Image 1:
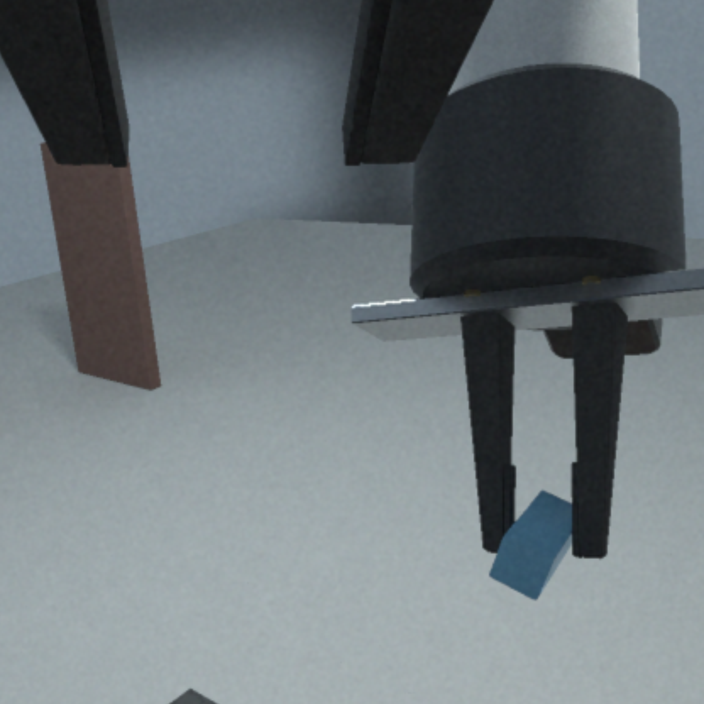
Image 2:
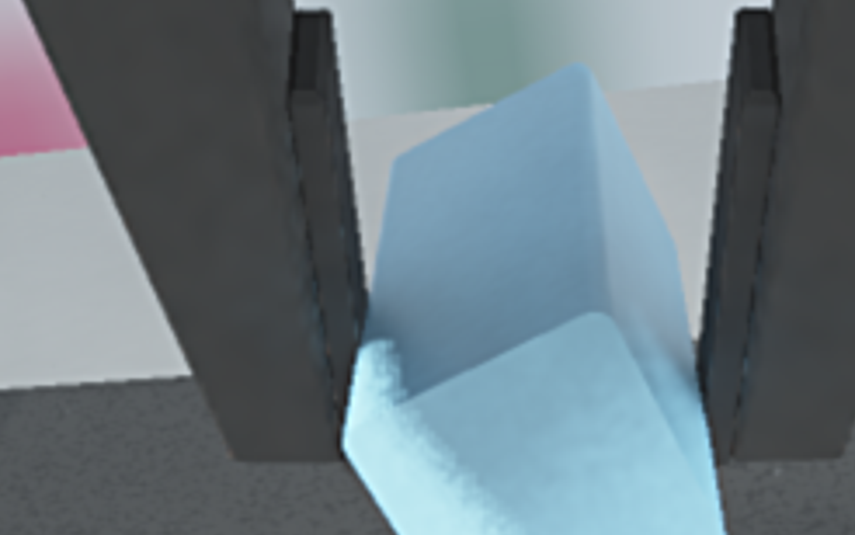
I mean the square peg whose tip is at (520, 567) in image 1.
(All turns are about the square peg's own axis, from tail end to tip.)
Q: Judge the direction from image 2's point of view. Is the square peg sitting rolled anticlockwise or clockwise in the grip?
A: anticlockwise
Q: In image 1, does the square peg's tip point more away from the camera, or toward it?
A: toward
